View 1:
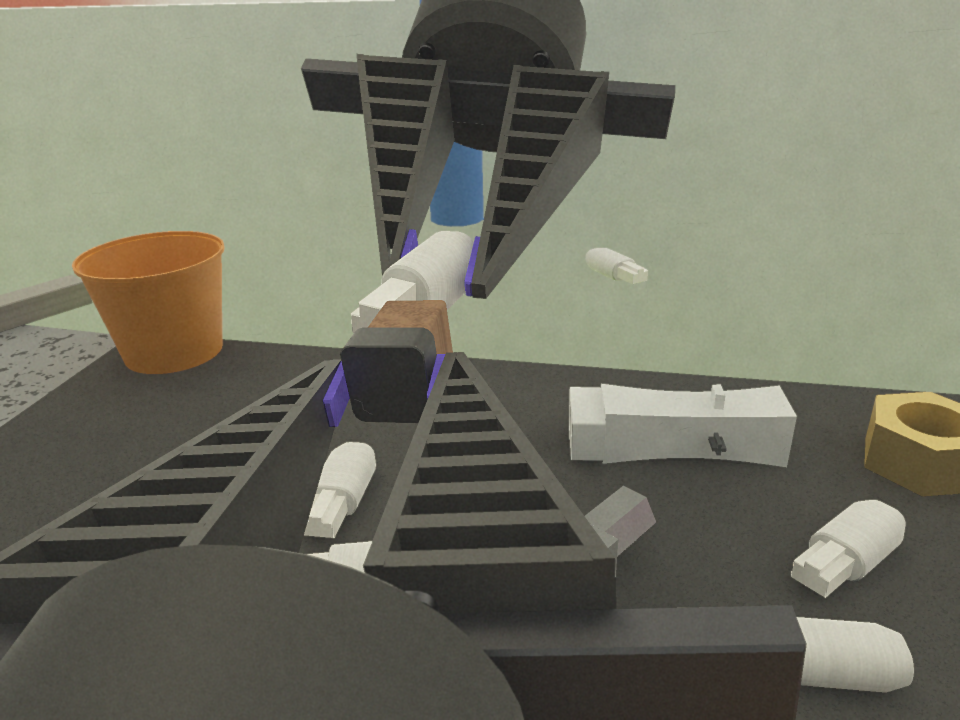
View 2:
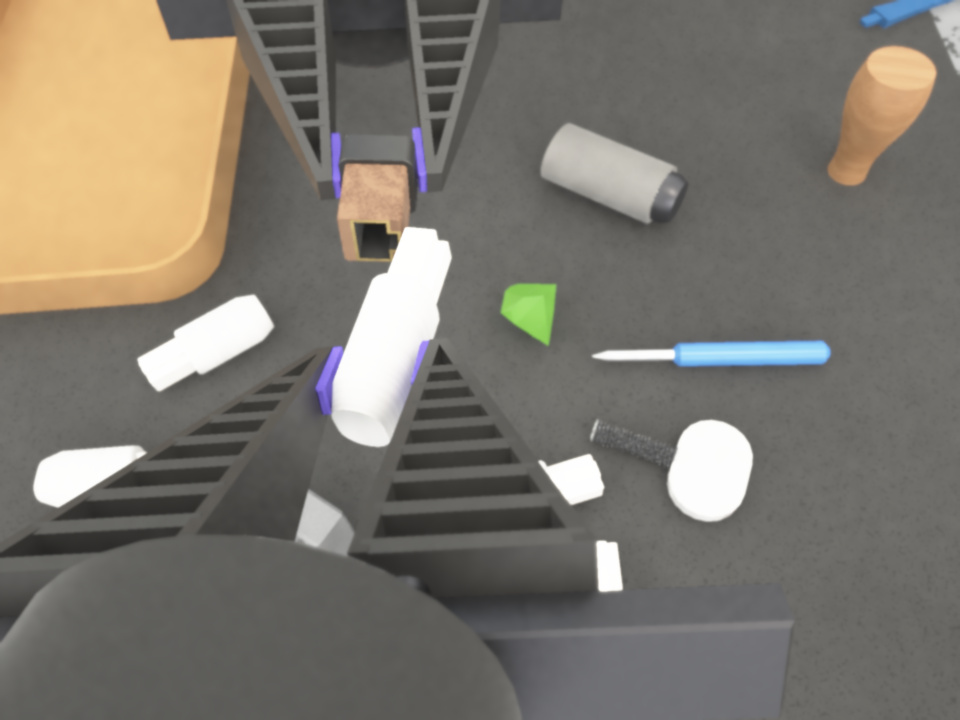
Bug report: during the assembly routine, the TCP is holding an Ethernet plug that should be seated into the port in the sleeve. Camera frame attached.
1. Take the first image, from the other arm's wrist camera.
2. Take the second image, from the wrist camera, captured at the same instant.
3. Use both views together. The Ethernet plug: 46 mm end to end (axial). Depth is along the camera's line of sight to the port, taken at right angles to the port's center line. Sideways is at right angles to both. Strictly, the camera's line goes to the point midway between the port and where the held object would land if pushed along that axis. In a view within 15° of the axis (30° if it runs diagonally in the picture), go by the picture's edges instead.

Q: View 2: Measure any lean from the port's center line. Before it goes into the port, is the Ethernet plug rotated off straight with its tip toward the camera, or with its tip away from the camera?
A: It's rotated with its tip toward the camera.
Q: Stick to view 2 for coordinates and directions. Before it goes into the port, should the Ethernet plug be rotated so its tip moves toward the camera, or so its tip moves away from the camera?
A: It should be rotated so its tip moves away from the camera.
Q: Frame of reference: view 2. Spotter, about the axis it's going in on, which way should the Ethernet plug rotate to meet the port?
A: Clockwise
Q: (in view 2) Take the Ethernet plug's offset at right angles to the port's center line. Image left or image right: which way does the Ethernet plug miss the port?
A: Image right
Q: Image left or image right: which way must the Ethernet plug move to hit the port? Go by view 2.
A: Image left
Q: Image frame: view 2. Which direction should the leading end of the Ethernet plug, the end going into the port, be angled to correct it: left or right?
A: left
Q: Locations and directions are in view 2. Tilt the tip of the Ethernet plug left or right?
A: Left
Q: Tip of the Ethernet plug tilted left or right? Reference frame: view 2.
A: Right
